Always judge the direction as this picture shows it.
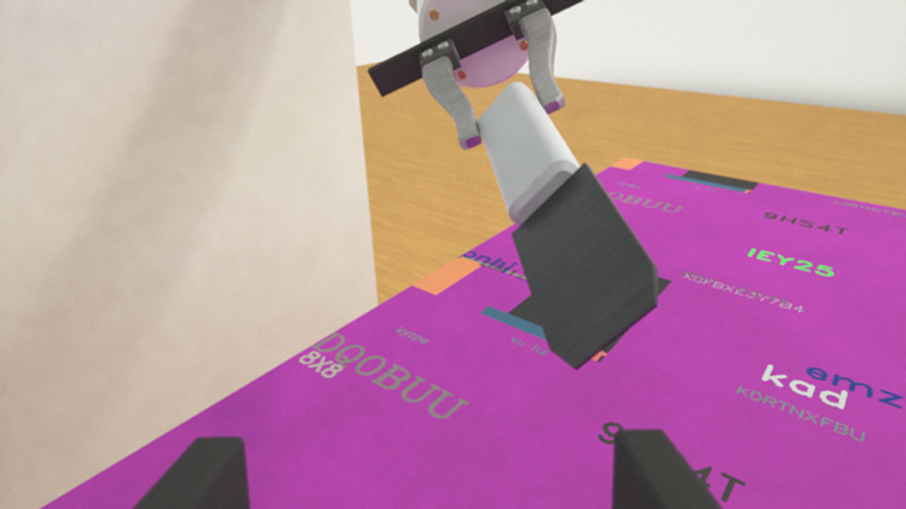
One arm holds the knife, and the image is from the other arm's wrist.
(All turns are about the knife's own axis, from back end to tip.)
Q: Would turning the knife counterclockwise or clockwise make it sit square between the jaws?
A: Clockwise
